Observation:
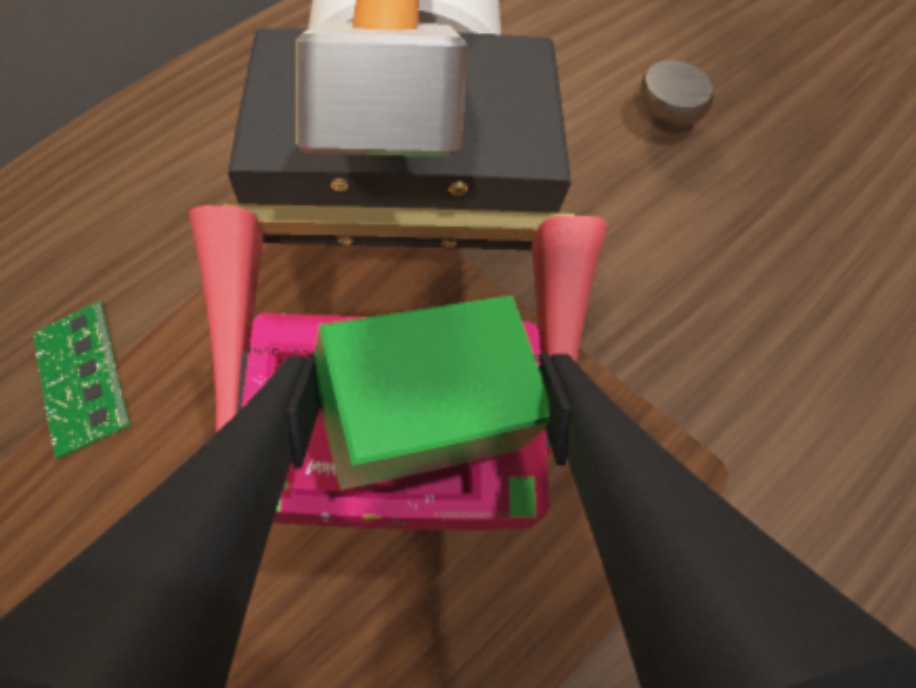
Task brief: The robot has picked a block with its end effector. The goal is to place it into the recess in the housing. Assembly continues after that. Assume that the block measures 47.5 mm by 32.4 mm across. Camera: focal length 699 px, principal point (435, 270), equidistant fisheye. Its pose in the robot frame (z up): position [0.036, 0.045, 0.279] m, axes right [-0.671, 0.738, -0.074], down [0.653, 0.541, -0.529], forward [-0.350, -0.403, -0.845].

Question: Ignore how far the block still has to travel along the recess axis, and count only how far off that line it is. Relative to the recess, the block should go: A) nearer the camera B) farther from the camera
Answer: A

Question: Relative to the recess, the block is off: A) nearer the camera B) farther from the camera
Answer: B

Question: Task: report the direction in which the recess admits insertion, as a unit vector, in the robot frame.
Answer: [0.09, -0.10, -0.99]

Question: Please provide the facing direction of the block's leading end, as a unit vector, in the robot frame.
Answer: [0.19, -0.23, -0.95]

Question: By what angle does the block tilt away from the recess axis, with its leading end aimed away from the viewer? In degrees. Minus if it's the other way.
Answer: 1

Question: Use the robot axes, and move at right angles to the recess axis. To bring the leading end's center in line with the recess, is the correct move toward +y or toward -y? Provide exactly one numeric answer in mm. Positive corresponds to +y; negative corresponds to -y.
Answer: -8.0

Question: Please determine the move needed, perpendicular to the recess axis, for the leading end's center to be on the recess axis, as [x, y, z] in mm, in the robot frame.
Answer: [8.7, -8.0, 1.6]

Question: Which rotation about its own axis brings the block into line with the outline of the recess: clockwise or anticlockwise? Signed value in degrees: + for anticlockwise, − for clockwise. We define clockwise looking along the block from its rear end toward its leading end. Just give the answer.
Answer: -16

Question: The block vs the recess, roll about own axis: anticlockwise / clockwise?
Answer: Anticlockwise

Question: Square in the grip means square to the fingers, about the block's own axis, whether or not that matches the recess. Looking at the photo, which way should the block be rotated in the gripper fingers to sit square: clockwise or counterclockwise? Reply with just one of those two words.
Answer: clockwise

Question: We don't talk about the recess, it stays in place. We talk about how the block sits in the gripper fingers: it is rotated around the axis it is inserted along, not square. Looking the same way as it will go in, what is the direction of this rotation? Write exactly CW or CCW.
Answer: CCW

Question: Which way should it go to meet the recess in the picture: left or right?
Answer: Left

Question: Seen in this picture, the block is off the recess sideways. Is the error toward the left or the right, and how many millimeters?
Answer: Toward the right, 11.9 mm

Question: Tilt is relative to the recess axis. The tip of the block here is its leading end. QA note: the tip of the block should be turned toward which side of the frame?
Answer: Right

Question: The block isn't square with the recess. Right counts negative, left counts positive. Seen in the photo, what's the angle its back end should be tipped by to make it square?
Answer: 10°
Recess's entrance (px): (369, 419)
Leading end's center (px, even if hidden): (416, 410)
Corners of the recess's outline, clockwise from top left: (275, 348), (470, 355), (473, 492), (261, 484)
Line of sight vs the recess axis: 20°
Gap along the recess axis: 4.6 mm
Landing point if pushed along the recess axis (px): (415, 416)
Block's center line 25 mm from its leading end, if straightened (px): (420, 371)
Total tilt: 10°
